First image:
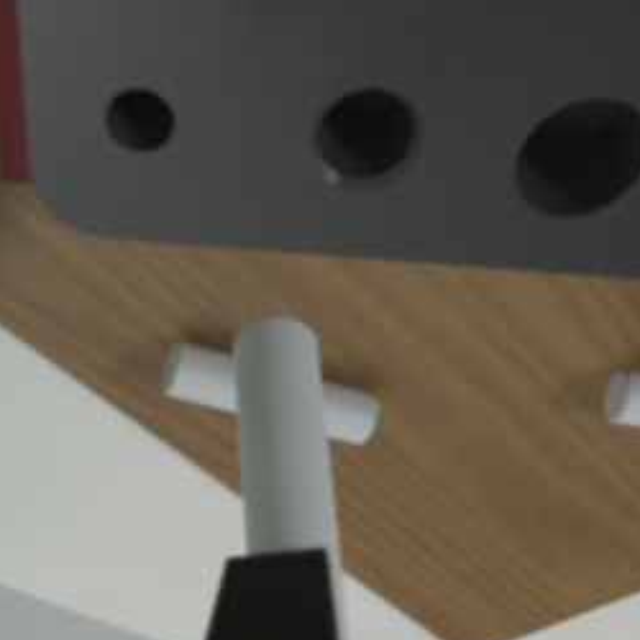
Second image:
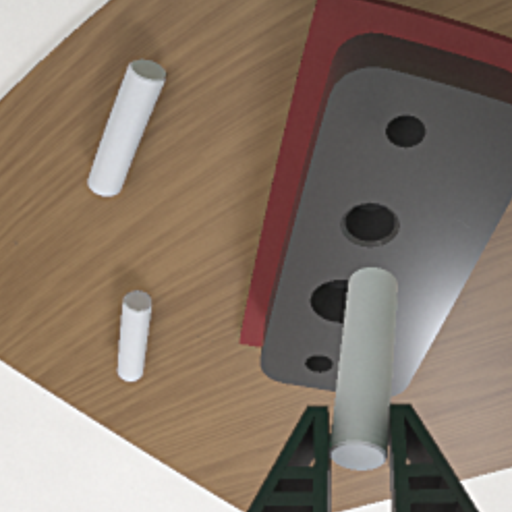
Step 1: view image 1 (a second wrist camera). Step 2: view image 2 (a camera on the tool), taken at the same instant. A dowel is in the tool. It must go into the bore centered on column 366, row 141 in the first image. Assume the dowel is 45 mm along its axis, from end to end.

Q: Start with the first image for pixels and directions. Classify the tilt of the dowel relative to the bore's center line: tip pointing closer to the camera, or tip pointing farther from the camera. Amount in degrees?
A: 4° closer

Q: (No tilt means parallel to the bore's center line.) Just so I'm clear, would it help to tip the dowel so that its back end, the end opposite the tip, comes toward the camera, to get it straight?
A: Yes

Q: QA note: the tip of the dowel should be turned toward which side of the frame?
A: Right

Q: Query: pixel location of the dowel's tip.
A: (274, 345)

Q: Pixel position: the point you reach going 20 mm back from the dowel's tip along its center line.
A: (285, 471)

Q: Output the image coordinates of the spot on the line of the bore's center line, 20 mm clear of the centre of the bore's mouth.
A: (376, 236)

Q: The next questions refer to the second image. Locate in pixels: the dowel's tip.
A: (373, 283)

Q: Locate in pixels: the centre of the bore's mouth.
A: (370, 225)

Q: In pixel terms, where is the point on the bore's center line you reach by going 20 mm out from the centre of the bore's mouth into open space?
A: (370, 273)

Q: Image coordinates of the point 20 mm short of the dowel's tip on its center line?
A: (367, 351)

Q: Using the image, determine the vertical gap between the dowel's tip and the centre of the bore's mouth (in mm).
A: 38

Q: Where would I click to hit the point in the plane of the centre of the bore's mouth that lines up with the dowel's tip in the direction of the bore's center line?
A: (372, 184)

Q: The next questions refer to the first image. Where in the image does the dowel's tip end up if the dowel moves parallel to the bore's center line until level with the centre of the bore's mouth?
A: (265, 153)

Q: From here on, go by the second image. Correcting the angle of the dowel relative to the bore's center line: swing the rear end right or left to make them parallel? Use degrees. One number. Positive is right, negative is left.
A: 4

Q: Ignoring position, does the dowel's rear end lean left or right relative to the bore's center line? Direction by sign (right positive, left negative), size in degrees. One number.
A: -4
